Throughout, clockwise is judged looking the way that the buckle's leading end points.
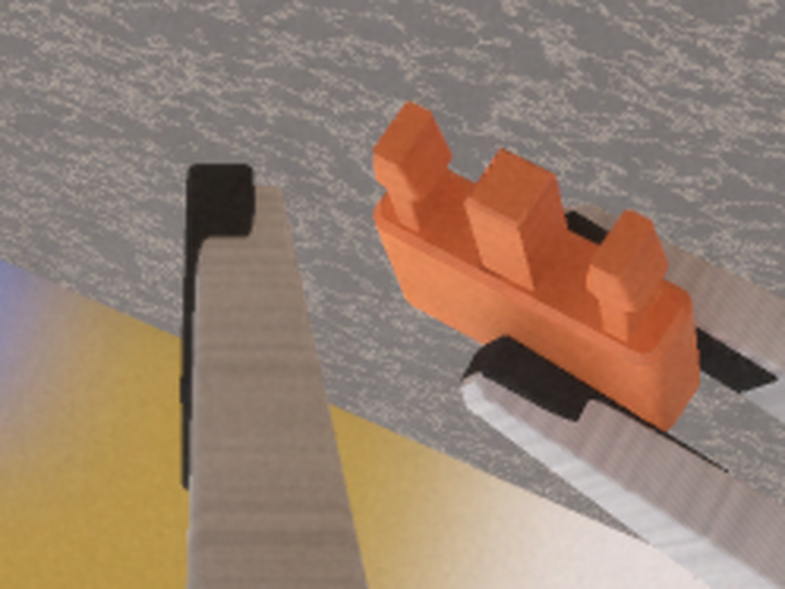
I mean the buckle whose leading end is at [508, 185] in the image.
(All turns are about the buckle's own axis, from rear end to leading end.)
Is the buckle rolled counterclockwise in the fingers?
yes
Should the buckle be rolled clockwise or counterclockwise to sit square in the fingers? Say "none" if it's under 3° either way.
clockwise
